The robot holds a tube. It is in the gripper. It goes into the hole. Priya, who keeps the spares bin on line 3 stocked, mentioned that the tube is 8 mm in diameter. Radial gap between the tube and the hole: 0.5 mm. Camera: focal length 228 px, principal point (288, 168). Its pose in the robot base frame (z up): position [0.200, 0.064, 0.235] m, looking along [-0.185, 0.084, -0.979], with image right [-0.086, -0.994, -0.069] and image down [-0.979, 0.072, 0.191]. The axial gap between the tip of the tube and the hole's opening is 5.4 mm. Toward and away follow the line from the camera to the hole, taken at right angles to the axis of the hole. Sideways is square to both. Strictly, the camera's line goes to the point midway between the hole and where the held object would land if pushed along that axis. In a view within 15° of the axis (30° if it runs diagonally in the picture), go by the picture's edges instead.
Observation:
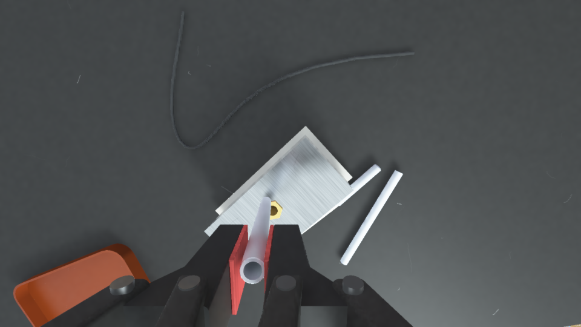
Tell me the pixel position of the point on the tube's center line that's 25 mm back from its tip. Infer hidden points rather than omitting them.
(264, 208)

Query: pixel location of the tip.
(266, 201)

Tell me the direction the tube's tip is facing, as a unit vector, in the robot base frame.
[-0.14, 0.14, -0.98]

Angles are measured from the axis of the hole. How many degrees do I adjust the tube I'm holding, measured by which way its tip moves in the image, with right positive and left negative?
3.4°

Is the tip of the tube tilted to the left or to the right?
The tip is tilted to the left.

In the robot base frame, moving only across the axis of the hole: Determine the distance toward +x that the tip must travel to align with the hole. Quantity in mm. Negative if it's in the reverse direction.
-9.9

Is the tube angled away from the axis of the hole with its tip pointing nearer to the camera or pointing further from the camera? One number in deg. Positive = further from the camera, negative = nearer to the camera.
11.2

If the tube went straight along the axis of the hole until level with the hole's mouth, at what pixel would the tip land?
(267, 199)

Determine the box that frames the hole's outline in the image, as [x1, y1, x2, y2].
[266, 205, 277, 215]

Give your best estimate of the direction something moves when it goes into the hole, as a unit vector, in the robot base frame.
[0.00, 0.00, -1.00]

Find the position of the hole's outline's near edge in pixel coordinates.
(274, 205)

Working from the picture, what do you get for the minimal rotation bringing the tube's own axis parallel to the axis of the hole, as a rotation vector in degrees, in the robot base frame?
[-8, -8, 0]

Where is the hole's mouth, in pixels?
(272, 210)

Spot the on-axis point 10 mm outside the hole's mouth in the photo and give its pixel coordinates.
(270, 215)

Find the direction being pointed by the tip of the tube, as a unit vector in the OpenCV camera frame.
[-0.06, -0.04, 1.00]

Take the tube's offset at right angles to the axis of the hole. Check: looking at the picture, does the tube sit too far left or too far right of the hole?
Too far left

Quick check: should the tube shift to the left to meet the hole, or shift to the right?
It should shift to the right.

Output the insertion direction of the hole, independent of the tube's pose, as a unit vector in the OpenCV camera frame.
[0.07, -0.19, 0.98]

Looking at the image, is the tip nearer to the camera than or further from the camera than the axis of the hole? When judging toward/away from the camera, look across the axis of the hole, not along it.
Nearer

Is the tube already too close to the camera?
Yes

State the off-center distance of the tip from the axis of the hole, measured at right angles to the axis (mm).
10.4

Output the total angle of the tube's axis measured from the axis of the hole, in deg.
11.7
